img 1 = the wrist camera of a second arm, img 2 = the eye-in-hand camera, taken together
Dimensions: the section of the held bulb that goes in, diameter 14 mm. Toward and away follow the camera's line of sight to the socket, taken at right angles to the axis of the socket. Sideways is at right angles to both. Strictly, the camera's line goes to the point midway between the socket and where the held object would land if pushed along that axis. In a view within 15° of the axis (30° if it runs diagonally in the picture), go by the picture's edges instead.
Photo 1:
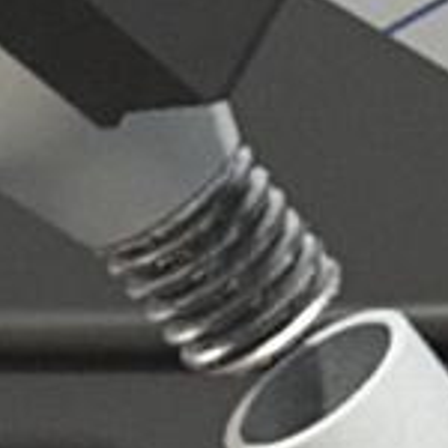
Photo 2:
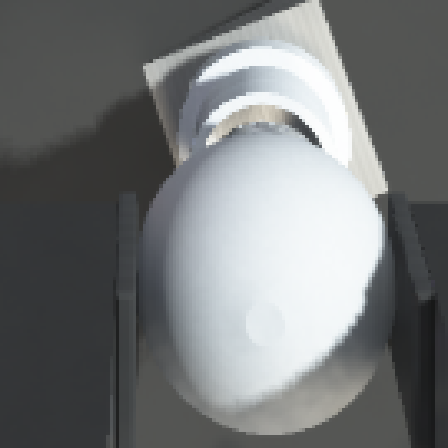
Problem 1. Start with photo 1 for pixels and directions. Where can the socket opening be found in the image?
(315,382)
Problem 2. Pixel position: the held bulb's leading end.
(270,323)
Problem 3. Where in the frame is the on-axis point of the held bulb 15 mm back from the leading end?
(152,175)
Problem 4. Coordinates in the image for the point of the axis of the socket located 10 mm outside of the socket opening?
(239,287)
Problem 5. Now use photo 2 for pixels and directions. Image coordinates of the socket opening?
(264,173)
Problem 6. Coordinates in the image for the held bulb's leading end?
(264,187)
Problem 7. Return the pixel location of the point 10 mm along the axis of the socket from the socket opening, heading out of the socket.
(264,199)
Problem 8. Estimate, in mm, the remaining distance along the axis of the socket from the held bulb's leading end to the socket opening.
6.1 mm
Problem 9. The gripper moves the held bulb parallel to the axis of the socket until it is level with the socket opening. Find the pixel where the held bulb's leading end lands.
(264,172)
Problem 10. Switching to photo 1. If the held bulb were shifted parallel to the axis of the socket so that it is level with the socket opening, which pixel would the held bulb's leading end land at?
(317,381)
